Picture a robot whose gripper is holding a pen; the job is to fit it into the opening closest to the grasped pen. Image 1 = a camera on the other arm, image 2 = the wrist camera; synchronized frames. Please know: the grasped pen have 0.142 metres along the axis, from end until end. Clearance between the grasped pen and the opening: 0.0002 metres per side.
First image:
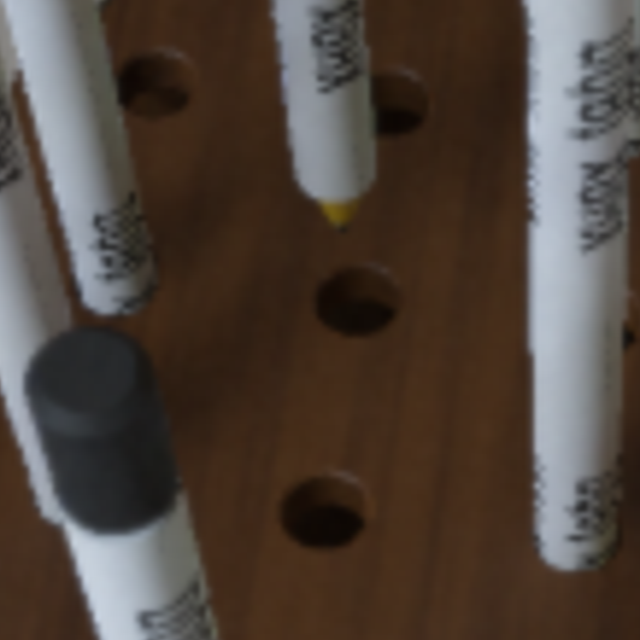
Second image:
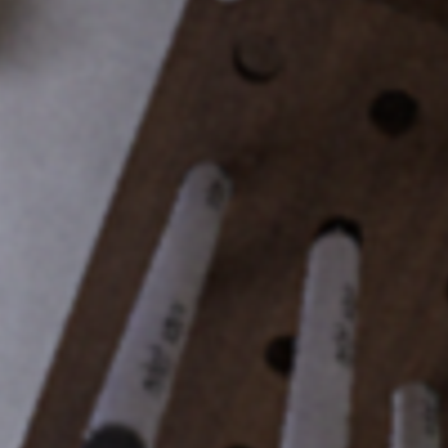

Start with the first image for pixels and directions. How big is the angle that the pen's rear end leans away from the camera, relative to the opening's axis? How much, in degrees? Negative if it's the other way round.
0
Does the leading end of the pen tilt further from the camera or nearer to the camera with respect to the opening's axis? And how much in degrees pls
0°
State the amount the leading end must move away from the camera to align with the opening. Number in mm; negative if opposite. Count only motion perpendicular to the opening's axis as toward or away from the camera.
-3.7
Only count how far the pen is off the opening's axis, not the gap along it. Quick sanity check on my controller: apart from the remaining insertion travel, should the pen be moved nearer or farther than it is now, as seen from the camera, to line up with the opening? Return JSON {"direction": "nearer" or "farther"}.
{"direction": "nearer"}
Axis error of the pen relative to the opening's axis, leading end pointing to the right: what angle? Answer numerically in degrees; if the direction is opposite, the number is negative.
0
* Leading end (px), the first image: (343, 230)
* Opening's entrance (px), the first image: (358, 298)
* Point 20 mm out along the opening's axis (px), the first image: (345, 183)
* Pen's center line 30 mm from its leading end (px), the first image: (321, 41)
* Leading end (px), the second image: (338, 233)
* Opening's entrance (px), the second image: (340, 239)
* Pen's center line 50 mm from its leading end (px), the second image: (323, 368)
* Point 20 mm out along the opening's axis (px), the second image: (335, 285)
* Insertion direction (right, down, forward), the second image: [0.06, -0.31, 0.95]
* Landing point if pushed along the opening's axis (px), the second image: (339, 218)
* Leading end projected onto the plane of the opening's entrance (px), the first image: (347, 268)
